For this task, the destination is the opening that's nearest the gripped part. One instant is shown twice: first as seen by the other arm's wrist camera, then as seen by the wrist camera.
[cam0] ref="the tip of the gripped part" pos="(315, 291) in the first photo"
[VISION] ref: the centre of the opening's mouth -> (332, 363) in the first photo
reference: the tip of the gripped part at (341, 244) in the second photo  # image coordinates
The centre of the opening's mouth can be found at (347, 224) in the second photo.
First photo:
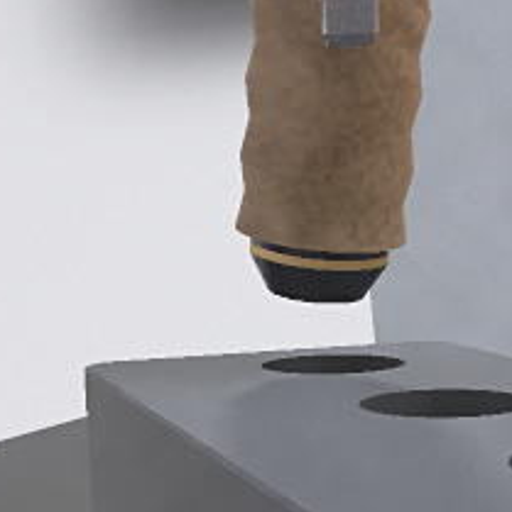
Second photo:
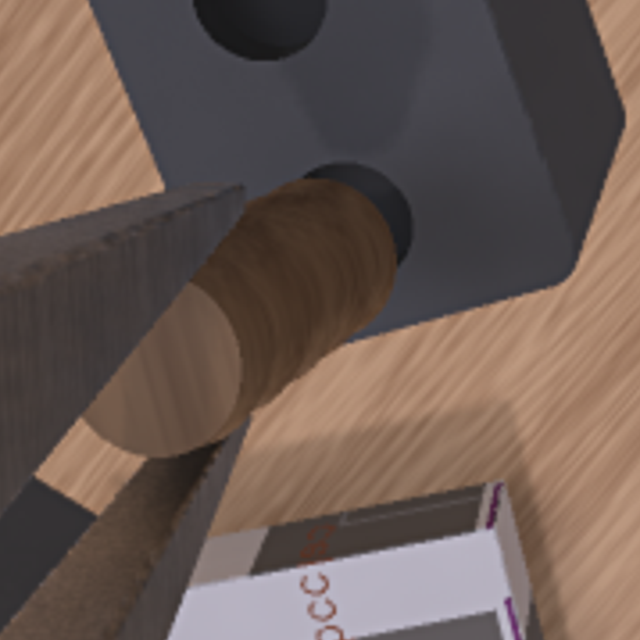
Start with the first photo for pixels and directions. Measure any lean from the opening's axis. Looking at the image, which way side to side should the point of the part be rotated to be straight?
Right
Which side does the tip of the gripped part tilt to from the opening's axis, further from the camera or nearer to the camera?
further
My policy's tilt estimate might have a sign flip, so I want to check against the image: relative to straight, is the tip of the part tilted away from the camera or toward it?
The tip is tilted away from the camera.
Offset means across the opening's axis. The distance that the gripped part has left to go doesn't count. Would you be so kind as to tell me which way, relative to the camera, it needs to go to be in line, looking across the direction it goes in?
Away from the camera
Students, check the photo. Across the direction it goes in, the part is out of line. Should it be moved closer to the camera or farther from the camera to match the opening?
Farther
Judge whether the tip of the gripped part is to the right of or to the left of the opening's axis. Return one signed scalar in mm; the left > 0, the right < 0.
1.7
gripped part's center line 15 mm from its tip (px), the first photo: (327, 157)
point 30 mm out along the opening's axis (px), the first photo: (326, 93)
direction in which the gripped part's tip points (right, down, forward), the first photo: [-0.09, 0.93, 0.35]
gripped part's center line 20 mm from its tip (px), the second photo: (263, 293)
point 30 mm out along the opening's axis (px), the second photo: (262, 338)
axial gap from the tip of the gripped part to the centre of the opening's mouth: 8.4 mm
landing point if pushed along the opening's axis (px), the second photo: (361, 216)
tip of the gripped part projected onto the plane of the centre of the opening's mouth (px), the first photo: (317, 365)
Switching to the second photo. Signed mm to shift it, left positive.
1.8 mm
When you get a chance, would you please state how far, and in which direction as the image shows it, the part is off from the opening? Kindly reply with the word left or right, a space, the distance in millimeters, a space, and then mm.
right 1.8 mm
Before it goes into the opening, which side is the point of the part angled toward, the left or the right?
It's angled toward the right.
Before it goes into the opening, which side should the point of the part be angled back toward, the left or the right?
It should be angled back toward the left.
